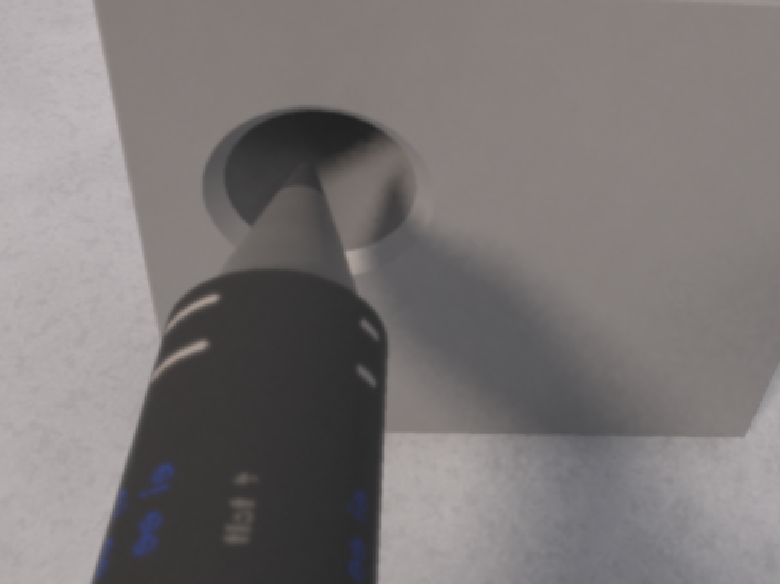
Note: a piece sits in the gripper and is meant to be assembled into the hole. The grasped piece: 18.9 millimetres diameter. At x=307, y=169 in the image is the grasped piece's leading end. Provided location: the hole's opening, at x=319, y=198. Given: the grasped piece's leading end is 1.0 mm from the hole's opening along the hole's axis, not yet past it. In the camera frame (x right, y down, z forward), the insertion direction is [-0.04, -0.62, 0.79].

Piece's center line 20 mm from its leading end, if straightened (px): x=283, y=315
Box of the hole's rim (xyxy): [221, 122, 415, 265]
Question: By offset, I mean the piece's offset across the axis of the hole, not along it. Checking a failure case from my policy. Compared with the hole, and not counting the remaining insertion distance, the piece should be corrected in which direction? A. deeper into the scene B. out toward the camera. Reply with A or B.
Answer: A
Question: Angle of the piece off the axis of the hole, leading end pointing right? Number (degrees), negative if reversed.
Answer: 0
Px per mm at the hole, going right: 9.2
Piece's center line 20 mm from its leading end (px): x=283, y=315
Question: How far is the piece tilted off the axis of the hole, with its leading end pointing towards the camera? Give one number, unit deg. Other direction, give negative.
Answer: 0
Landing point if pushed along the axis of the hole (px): x=308, y=163
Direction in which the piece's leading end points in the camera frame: [-0.04, -0.62, 0.79]
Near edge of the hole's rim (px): x=331, y=123
